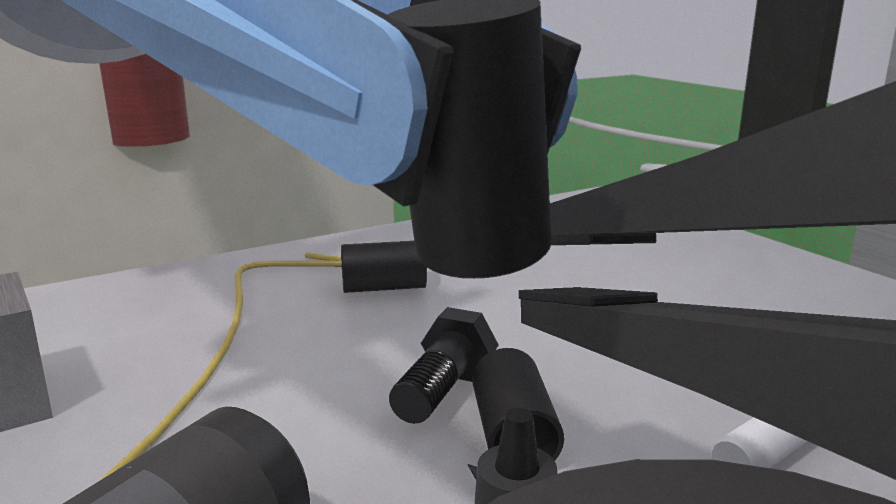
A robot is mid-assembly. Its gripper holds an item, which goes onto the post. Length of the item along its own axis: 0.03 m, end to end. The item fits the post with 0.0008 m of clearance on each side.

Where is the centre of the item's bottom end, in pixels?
(483, 246)
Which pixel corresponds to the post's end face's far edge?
(519, 407)
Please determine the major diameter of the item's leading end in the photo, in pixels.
136 px
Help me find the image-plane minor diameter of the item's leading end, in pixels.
61 px
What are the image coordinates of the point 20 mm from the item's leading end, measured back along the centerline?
(469, 97)
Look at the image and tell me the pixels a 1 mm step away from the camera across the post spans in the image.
3.6
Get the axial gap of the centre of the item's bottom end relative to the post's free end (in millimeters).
28 mm
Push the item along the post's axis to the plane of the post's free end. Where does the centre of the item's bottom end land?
(479, 431)
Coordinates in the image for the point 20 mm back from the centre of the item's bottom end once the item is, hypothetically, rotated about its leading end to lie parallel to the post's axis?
(486, 92)
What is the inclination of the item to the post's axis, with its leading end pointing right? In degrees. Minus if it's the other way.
5
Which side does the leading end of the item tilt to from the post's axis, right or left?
Right
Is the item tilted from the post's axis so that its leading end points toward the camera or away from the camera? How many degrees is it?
Away, 7°
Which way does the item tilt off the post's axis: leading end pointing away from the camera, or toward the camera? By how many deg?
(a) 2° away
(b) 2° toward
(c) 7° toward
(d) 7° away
d
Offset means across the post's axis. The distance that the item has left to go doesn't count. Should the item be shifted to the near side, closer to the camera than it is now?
No
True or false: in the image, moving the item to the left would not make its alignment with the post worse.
False
